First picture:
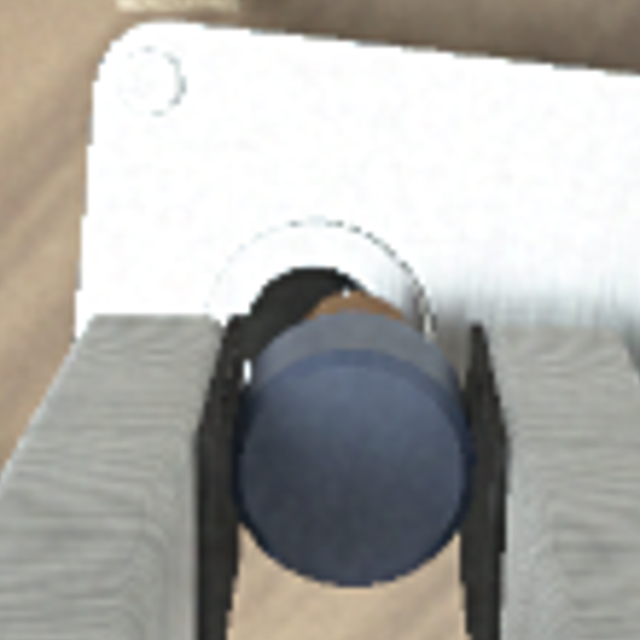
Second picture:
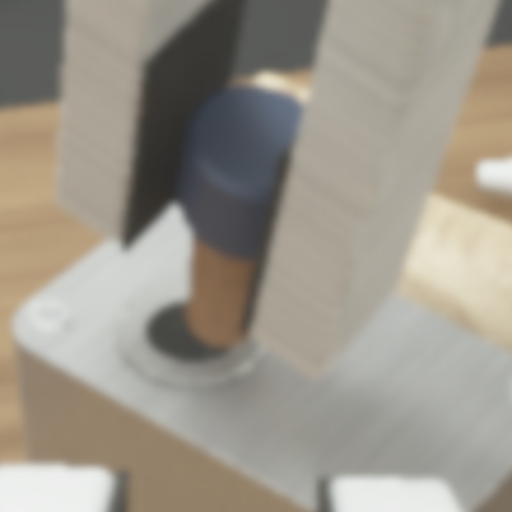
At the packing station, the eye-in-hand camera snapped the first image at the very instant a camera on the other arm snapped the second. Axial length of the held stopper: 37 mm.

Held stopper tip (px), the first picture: [355, 348]
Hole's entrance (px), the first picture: [314, 340]
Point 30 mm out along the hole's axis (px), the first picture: [210, 372]
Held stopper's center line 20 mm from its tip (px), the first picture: [354, 409]
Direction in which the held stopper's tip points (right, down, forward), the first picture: [-0.06, -0.31, 0.95]
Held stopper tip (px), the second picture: [222, 316]
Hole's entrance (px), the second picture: [192, 330]
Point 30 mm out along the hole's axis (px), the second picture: [190, 149]
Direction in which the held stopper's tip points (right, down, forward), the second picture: [-0.19, 0.41, 0.89]
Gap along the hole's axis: 5.1 mm
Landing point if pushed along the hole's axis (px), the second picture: [222, 344]
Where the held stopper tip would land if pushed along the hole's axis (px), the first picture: [369, 343]
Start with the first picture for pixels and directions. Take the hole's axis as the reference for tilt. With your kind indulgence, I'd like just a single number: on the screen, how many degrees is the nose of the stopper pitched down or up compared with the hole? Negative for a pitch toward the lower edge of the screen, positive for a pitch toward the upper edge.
+9°
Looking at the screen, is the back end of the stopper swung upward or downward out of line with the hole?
downward
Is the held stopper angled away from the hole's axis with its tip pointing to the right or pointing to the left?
Left
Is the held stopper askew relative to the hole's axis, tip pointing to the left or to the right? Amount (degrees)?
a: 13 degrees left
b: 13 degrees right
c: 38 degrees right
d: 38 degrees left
a
